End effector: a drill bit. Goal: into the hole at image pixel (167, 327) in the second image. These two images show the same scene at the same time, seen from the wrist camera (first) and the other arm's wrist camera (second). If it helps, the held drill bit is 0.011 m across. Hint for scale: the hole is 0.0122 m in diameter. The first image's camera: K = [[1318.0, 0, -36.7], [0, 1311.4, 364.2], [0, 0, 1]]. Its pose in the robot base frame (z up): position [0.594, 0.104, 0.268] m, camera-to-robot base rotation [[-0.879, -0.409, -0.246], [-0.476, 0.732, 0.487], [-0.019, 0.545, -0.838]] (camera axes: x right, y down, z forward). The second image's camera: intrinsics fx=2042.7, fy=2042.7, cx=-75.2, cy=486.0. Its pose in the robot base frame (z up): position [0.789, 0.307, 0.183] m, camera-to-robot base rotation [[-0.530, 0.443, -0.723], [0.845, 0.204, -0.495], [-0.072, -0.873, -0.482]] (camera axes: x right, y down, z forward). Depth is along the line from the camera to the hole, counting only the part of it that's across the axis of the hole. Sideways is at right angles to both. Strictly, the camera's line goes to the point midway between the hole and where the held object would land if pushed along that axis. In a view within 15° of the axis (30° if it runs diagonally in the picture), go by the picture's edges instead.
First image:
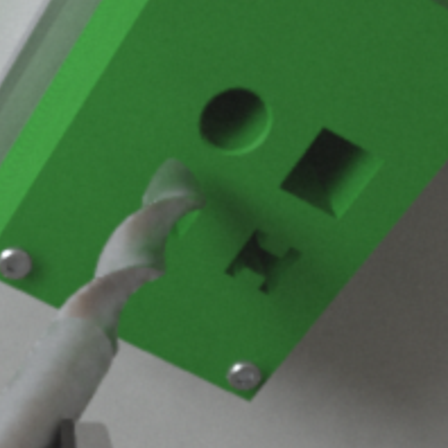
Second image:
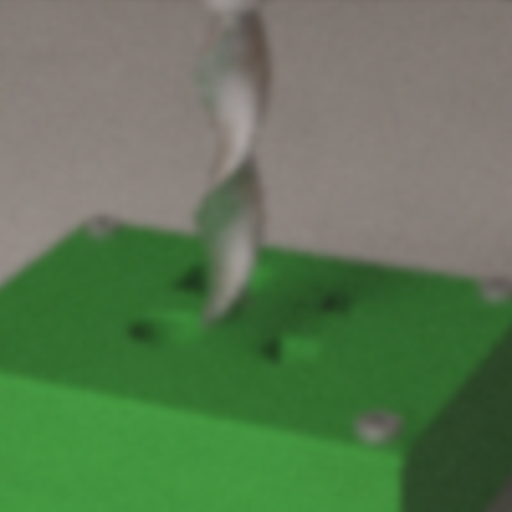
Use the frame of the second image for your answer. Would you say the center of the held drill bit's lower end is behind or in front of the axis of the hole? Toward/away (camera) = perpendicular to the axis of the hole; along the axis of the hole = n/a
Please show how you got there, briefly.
The second image: leading end at (226, 311), hole at (167, 327)
The first image: leading end at (184, 182), hole at (235, 121)
Let g be the gap along the axis, d the offset away from the second image's camera, and s the offset to the right in the second image
s ≈ 9.7 mm
In the second image it looks 2.4 mm out along the axis: 0.91 g + 0.42 d - 0.01 s = 2.4
In the first image it looks -12.4 mm across the axis (right is positive): 0.88 d - 0.48 s = -12.4
Solving: g = 6.8 mm, d = -8.8 mm
=> In front
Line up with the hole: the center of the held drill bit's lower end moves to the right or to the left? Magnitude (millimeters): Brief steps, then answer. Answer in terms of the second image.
Leading end at (226, 311), hole at (167, 327)
Gap along the axis ≈ 6.8 mm
Pushed straight in, it lands at (227, 349)
Its miss has a component of 59.5 px to the right
Scale that way ≈ 6.11 px/mm
Offset = 59.5 / 6.11 = 9.7 mm
=> Left, 9.7 mm
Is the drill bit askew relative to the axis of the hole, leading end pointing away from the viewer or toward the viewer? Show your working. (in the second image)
If it were straight, the drill bit would be seen about 66° from end-on
It's seen about 44° from end-on
Its rear end leans 66 - 44 = 22° toward the viewer, so its leading end points away from the viewer
=> Away
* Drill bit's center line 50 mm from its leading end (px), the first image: (104, 307)
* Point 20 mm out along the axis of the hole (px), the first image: (253, 166)
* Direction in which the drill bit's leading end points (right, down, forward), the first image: [0.38, -0.50, 0.78]
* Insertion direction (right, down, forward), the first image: [0.02, -0.55, 0.84]
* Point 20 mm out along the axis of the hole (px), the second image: (165, 215)
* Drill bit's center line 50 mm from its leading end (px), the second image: (231, 65)
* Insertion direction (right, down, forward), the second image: [0.07, 0.87, 0.48]
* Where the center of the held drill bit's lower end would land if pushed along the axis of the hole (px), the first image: (180, 167)
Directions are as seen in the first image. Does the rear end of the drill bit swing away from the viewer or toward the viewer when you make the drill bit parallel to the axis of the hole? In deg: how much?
Away, 9 deg
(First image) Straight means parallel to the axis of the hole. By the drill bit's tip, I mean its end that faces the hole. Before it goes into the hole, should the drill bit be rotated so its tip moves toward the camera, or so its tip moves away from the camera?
It should be rotated so its tip moves toward the camera.
